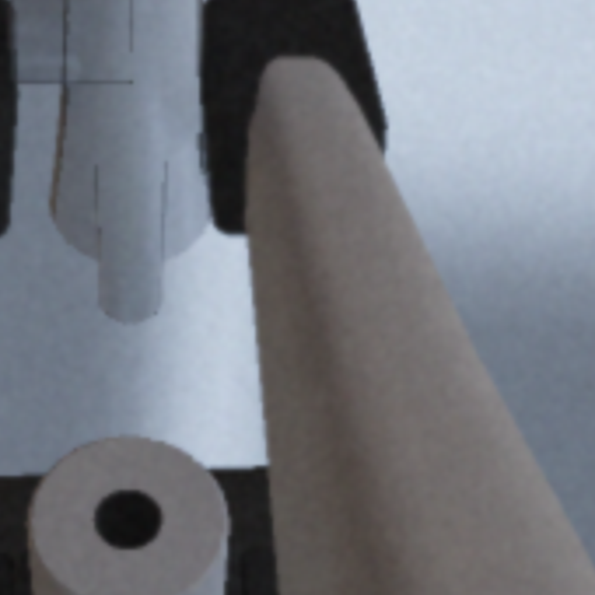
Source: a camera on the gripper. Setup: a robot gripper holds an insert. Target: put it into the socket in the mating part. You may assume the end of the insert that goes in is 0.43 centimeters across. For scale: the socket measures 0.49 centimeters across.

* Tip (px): (130, 298)
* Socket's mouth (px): (128, 519)
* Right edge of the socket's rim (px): (159, 519)
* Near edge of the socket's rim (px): (128, 547)
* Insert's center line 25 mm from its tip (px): (132, 27)
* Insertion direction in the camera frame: [-0.01, 0.65, 0.76]
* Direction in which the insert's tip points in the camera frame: [-0.02, 0.65, 0.76]
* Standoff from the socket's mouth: 28.3 mm
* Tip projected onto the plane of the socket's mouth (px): (130, 519)
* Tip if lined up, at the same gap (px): (127, 298)
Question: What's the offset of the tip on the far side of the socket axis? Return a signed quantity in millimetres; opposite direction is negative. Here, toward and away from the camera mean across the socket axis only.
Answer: 0.0
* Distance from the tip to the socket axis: 0.2 mm
